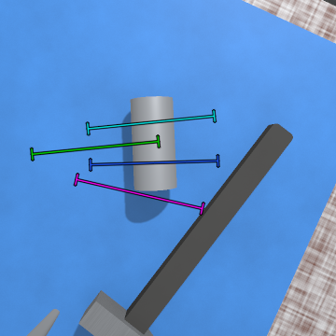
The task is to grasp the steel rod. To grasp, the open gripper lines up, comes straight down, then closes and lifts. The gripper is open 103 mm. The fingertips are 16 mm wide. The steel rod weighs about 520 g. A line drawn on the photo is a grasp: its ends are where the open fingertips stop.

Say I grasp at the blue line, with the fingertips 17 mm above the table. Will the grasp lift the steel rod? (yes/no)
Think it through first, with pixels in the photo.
Open fingertips: (90, 164) and (217, 160)
Way in: clear.
The fingers overlap it by 17 mm from their tips.
Width at the pads: 34 mm
Once gripped, the pads press on it about 5° from head-on.
Weight: about 520 g
Center of mass: (153, 143), 15 mm horizontally from the middle of where it's gripped
The pads can hold that.
Answer: yes
